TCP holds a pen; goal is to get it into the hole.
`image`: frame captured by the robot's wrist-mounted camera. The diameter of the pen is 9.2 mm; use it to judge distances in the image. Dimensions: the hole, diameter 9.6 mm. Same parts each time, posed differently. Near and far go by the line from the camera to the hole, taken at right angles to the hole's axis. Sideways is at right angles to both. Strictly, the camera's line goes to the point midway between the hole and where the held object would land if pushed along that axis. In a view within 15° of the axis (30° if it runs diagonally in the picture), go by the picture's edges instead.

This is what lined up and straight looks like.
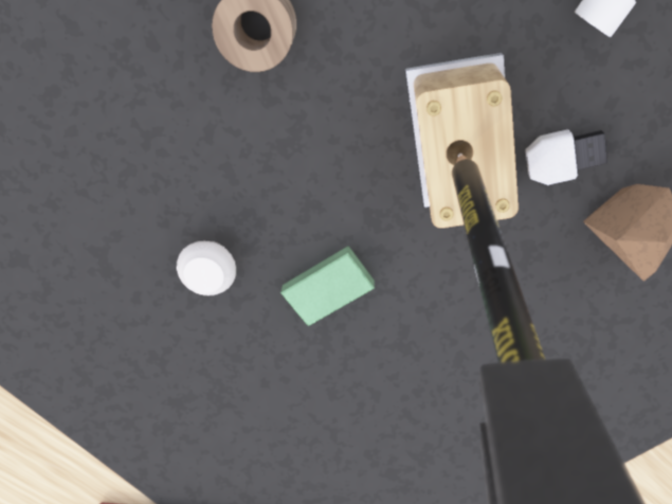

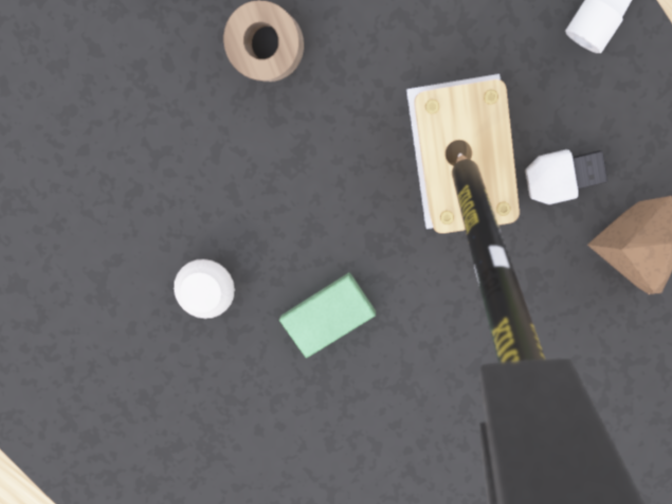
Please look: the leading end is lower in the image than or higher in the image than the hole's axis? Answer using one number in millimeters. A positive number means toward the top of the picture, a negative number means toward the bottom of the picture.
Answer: -0.1

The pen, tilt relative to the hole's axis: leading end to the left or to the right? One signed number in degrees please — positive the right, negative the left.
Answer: -1

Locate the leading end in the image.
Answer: x=460, y=154

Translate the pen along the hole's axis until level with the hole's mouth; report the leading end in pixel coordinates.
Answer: x=458, y=153

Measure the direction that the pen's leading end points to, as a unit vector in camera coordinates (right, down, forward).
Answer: [0.00, -0.52, 0.86]

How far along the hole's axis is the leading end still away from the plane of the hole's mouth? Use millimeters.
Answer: Unclear when looking along the axis: roughly 0 to 23 mm. A look from the side would settle it.

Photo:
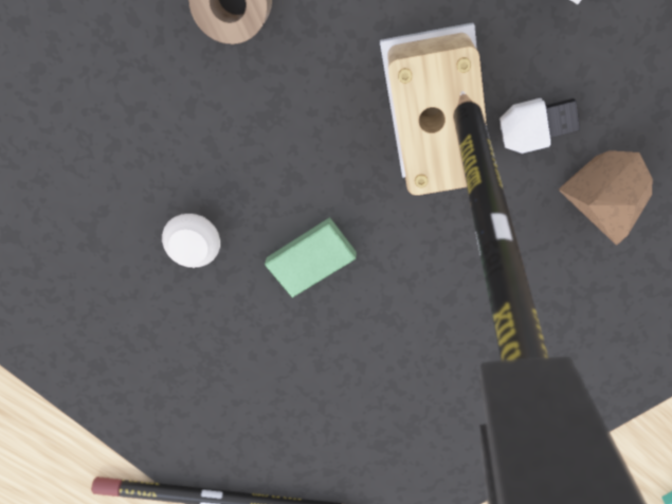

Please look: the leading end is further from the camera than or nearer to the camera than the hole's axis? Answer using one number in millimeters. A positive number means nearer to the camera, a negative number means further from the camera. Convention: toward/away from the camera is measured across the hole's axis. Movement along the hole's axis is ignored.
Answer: 10.6

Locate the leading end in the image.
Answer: x=462, y=92

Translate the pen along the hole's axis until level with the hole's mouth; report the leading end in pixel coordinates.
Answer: x=457, y=80

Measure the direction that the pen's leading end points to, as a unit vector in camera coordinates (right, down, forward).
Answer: [-0.01, -0.64, 0.77]

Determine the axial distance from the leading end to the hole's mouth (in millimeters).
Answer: 15.7 mm

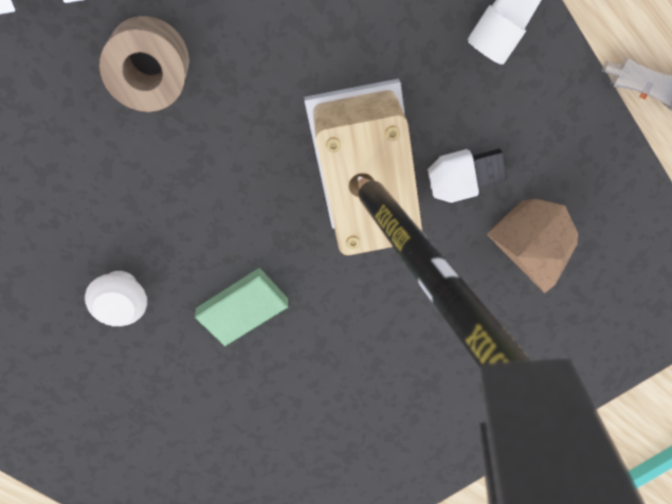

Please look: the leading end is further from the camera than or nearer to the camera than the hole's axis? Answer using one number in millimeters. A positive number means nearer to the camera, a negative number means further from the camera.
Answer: 4.2

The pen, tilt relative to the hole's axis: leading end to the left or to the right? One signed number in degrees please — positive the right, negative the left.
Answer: -10

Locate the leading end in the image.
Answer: x=359, y=178

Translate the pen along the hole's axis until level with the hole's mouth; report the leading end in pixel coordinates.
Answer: x=358, y=174

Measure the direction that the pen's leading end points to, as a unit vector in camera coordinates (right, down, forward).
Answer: [-0.25, -0.46, 0.85]

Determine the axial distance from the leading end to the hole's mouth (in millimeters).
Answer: 2.5 mm

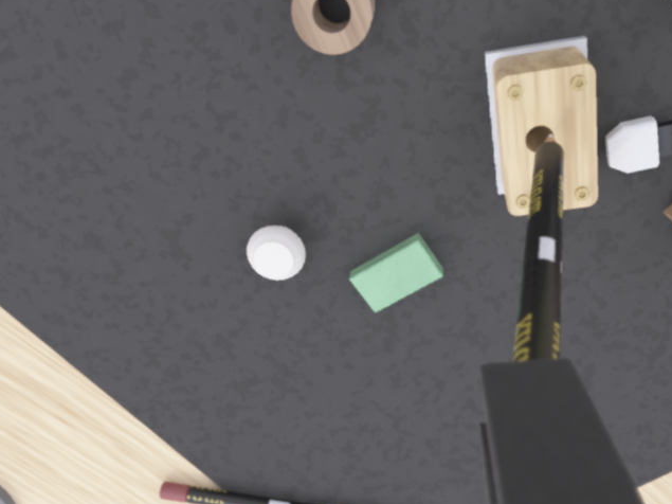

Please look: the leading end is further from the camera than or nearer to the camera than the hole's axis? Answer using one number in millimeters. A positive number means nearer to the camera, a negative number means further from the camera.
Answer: 0.1

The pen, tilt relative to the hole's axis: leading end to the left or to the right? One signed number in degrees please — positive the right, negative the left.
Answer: 9

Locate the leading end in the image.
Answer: x=550, y=135

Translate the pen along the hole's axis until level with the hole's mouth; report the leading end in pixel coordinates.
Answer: x=550, y=134

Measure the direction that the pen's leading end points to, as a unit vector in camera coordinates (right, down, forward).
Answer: [0.22, -0.55, 0.80]

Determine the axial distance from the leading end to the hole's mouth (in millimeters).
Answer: 1.2 mm

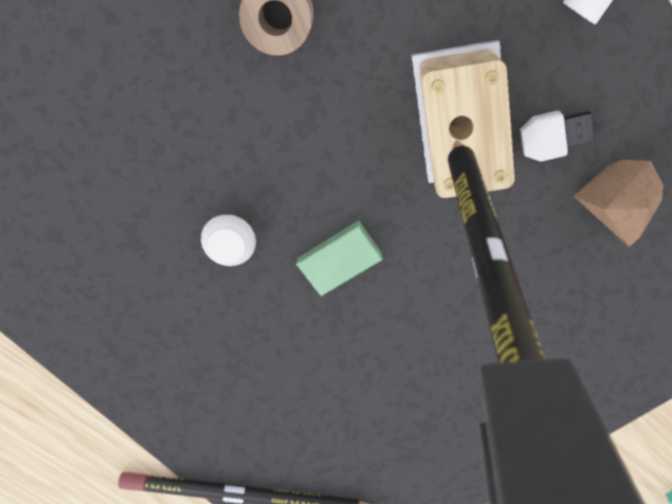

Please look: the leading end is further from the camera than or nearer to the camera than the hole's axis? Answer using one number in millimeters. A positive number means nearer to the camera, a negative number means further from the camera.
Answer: 7.3

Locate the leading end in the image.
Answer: x=455, y=140

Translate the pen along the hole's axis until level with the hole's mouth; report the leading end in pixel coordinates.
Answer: x=446, y=114

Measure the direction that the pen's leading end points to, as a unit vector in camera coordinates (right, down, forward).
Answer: [-0.01, -0.55, 0.84]

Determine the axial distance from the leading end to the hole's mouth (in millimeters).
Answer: 34.1 mm

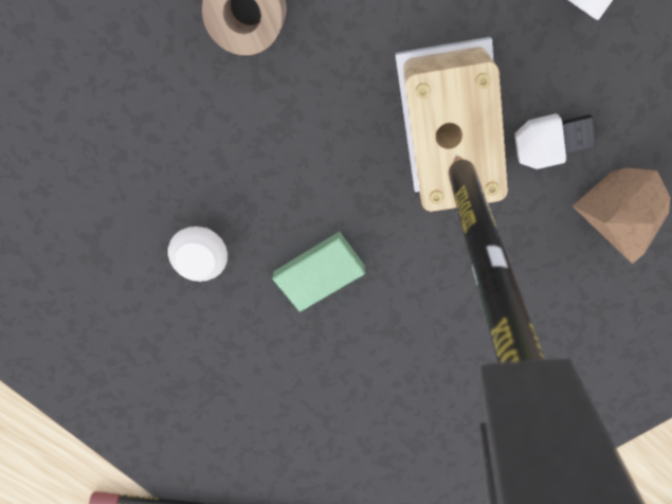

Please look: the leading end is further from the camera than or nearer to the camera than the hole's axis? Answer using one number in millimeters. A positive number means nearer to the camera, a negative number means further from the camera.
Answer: -5.1

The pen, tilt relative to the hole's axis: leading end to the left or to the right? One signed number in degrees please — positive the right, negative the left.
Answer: 0

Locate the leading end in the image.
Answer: x=456, y=155

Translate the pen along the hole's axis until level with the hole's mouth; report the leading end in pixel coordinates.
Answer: x=454, y=149

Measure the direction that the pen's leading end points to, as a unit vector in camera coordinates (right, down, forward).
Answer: [-0.01, -0.52, 0.86]

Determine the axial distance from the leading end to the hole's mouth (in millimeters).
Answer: 6.4 mm

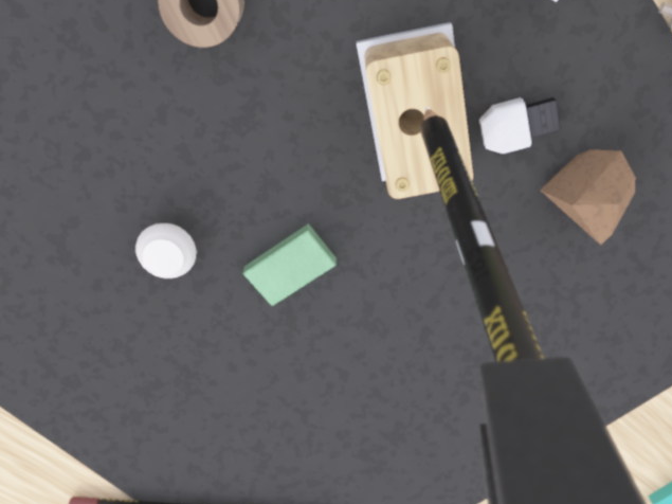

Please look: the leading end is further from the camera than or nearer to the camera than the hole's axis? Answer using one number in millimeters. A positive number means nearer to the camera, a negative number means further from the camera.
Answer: 5.9

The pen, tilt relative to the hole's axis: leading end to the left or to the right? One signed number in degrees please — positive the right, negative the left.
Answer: 0

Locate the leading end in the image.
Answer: x=426, y=107

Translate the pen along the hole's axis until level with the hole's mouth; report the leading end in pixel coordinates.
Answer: x=423, y=99

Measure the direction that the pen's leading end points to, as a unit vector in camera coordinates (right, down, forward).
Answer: [-0.09, -0.61, 0.79]

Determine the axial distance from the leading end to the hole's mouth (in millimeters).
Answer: 9.7 mm
